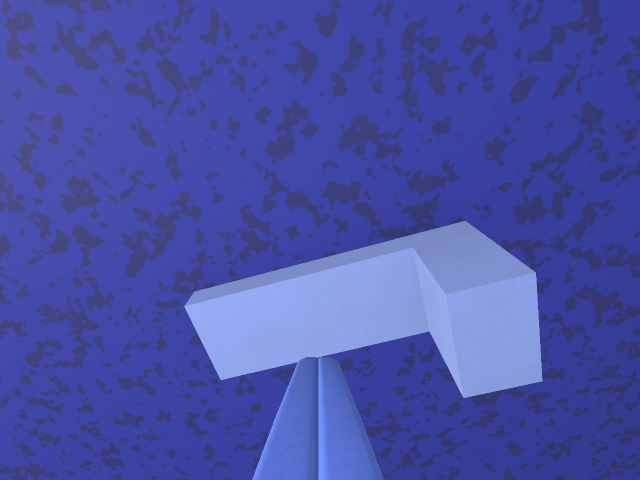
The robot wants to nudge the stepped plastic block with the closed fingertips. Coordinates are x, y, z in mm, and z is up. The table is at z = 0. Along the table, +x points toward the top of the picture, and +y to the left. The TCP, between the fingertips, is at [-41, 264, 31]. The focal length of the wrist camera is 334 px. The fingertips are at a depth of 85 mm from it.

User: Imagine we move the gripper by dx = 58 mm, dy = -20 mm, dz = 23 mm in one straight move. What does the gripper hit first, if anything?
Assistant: Nothing

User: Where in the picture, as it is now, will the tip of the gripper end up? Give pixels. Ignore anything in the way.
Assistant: [468, 134]
